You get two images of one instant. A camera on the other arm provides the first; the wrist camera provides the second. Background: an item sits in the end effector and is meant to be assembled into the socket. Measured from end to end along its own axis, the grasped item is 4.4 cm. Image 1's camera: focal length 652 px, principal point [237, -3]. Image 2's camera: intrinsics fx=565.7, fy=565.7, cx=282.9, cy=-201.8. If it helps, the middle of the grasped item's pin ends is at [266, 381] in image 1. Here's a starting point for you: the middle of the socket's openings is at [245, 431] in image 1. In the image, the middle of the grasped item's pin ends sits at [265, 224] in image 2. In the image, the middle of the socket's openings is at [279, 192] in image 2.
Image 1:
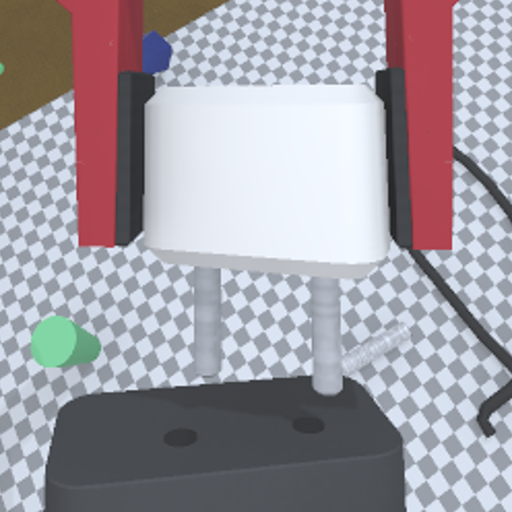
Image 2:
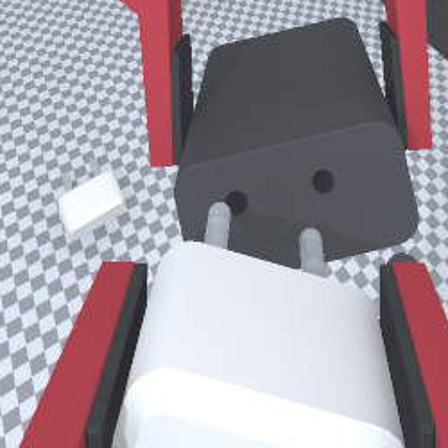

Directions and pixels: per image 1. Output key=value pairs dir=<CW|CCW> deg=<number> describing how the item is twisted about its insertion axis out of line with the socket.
dir=CW deg=29

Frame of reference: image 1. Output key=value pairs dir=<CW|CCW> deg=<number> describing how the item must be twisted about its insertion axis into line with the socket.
dir=CCW deg=29

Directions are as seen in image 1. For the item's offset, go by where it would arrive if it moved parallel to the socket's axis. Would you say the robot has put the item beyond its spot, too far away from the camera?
Yes

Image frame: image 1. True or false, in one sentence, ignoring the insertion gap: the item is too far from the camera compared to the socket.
True, it is too far from the camera.

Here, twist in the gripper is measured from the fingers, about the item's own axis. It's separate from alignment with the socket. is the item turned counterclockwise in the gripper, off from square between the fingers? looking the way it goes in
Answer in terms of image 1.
no

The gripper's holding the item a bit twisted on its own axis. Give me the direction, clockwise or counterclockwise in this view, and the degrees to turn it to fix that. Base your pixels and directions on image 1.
Counterclockwise, 15°

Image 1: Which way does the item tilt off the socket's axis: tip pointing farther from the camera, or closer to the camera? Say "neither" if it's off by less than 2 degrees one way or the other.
neither

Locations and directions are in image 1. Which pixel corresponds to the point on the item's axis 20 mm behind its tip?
[263, 243]

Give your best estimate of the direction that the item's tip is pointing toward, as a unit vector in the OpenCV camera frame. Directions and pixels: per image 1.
[0.01, 0.99, -0.14]

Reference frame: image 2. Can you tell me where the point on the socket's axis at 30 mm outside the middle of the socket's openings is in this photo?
[282, 318]

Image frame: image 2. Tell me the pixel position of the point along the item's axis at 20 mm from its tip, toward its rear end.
[263, 311]

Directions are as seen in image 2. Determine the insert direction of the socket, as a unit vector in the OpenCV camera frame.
[-0.02, 0.02, 1.00]

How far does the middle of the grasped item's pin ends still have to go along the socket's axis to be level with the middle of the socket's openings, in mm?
5.8 mm

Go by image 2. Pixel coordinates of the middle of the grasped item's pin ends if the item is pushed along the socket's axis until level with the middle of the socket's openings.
[265, 204]

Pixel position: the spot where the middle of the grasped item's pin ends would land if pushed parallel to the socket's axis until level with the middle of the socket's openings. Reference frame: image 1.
[266, 422]

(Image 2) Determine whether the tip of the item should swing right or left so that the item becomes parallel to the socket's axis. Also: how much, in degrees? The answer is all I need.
0 degrees

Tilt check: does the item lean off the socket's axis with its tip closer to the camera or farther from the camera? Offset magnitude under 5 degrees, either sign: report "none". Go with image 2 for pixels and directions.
none
